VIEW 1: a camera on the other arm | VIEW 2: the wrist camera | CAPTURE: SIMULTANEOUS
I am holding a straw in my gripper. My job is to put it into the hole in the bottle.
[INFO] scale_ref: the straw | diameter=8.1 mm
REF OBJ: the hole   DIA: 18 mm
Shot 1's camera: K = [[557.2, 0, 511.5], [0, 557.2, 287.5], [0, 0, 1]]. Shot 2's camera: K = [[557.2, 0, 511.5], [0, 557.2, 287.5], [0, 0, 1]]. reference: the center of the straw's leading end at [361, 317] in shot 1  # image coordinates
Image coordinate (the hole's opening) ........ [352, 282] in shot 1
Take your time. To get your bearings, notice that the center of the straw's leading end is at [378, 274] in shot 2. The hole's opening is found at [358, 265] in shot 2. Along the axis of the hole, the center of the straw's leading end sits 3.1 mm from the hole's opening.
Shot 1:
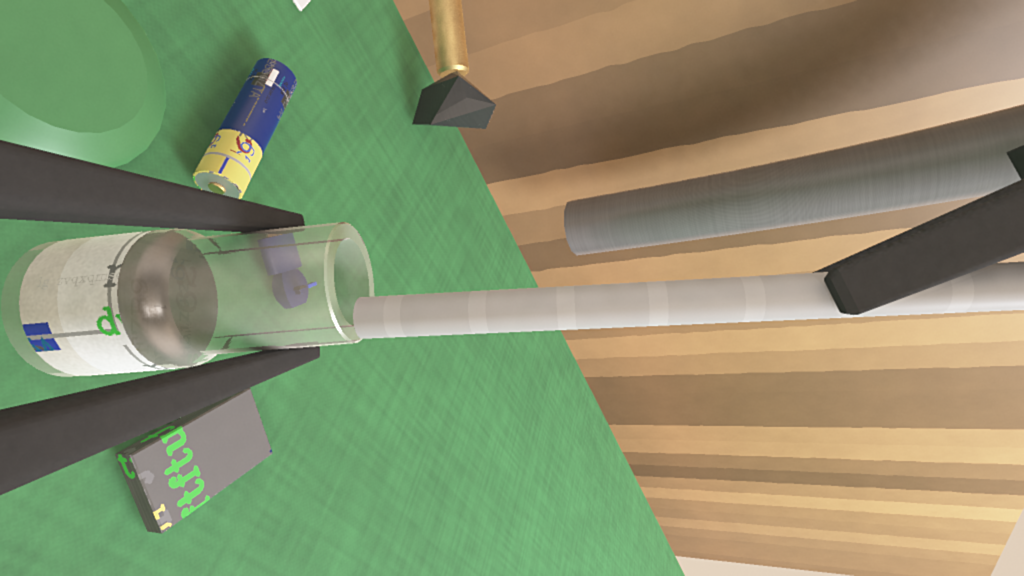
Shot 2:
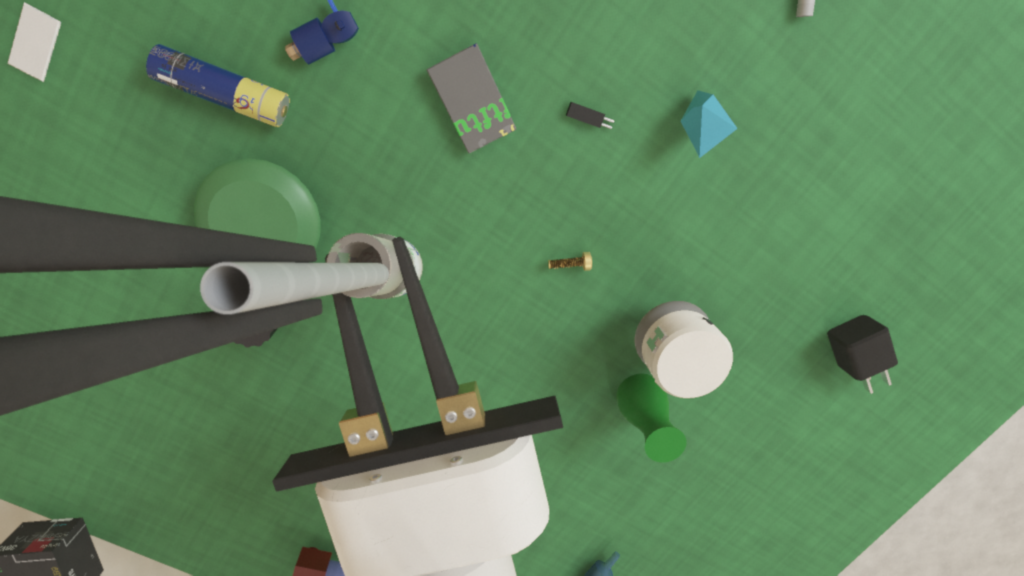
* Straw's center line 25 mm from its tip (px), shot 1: [488, 311]
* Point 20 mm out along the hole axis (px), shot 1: [449, 273]
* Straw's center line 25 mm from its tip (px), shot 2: [363, 275]
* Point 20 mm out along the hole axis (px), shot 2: [343, 264]
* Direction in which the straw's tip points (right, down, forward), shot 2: [-0.05, -0.04, 1.00]
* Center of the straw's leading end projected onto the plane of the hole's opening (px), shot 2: [379, 274]
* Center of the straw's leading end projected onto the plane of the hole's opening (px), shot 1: [346, 319]

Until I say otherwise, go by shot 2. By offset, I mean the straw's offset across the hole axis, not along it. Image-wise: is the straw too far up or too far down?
Too far down

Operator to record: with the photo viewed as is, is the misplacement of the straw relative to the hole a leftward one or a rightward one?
Rightward

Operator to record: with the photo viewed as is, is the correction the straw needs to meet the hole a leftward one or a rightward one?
Leftward

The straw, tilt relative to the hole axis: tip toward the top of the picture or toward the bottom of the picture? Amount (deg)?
1 deg up

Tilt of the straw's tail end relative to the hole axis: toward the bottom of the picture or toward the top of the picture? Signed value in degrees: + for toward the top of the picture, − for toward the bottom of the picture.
-1

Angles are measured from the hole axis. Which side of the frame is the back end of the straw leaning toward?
Right

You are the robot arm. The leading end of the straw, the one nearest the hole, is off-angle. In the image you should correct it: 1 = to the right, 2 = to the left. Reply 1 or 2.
1

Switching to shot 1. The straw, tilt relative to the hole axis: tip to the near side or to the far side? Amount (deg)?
1 deg to the far side

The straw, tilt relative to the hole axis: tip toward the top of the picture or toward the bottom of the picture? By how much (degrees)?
2 deg up
